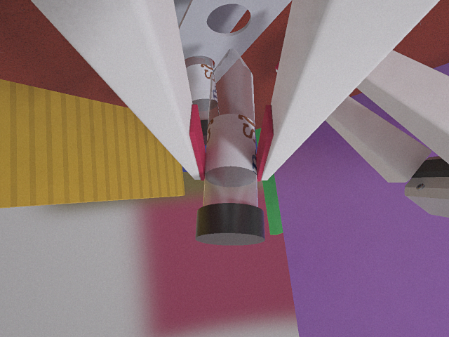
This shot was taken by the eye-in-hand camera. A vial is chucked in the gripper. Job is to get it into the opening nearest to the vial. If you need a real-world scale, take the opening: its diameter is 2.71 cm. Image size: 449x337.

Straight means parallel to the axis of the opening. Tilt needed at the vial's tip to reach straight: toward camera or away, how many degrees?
Toward, 18°
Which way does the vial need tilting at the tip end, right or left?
Left
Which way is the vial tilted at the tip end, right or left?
Right
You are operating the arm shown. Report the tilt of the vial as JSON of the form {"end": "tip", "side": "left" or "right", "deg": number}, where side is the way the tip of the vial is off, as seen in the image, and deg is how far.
{"end": "tip", "side": "right", "deg": 6}
